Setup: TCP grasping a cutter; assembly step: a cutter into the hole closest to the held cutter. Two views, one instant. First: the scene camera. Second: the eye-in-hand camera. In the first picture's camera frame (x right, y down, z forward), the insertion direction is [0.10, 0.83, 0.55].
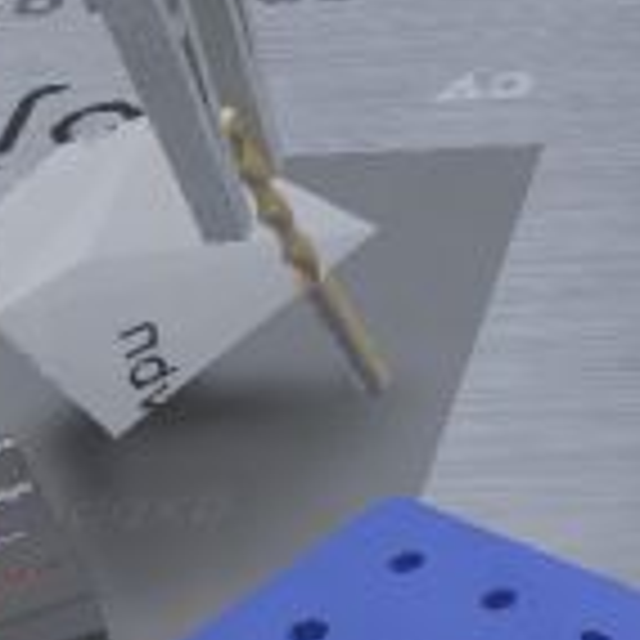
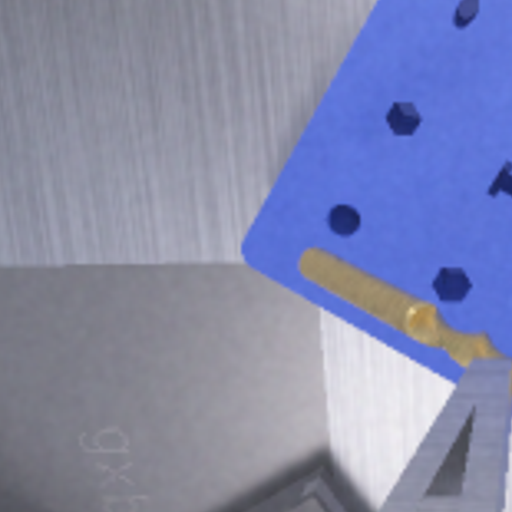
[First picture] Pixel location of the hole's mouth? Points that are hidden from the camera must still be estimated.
(405, 561)

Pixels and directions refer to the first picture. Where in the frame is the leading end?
(374, 381)

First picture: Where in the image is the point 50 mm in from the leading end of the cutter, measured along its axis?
(240, 158)

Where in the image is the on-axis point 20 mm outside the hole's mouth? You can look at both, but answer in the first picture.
(371, 412)

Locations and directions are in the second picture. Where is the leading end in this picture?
(313, 263)

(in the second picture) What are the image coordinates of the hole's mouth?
(343, 220)

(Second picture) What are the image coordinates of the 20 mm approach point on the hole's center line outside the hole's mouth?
(320, 263)

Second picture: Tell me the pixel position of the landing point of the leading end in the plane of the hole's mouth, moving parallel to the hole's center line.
(343, 212)

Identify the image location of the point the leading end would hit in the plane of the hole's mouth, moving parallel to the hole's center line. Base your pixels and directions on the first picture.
(414, 560)

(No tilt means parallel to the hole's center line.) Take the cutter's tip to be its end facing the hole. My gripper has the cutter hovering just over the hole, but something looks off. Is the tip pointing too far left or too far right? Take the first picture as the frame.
Too far right.

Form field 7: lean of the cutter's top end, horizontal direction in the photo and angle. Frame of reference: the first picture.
Left, 9°

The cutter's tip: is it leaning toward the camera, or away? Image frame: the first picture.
away

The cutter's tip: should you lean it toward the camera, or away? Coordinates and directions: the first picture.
toward

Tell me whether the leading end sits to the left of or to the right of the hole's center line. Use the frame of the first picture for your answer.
right

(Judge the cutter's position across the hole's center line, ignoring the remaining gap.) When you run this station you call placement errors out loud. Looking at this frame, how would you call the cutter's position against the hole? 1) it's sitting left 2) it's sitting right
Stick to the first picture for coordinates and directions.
2

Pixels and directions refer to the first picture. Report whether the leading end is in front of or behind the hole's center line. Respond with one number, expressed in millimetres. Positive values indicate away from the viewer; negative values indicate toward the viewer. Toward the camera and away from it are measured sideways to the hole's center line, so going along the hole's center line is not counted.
0
